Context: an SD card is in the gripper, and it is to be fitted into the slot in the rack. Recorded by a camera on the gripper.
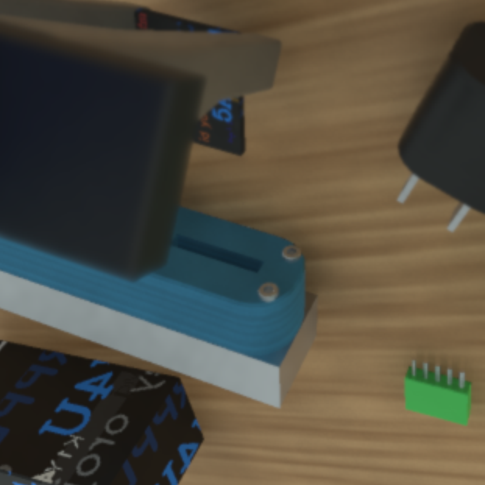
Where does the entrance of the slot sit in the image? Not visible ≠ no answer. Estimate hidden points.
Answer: (216, 253)
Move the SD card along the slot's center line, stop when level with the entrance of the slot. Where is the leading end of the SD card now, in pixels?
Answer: (206, 266)
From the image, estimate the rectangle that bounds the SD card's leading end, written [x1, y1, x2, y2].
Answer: [148, 125, 245, 157]
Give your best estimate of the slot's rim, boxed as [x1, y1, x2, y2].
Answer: [168, 233, 264, 273]
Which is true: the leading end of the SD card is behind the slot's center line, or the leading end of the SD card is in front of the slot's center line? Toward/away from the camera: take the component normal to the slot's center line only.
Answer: in front
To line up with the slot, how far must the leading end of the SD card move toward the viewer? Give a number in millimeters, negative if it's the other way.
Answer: -4
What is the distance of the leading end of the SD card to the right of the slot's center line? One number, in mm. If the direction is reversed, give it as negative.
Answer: -3
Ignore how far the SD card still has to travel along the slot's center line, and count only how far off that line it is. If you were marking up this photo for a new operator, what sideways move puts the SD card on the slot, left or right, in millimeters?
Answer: Right, 3 mm
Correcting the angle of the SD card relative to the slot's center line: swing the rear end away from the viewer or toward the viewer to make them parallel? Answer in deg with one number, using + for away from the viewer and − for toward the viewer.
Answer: 0
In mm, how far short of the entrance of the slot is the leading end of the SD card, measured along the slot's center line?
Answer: 42 mm
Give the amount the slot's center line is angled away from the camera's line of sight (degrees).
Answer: 43 degrees
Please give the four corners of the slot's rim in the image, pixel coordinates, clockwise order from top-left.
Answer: (177, 233), (264, 261), (257, 273), (168, 244)
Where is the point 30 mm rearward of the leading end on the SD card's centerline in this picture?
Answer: (187, 29)
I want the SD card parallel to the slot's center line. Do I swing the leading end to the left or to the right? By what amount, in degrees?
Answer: 0 degrees
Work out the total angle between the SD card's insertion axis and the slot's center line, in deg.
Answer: 0 degrees
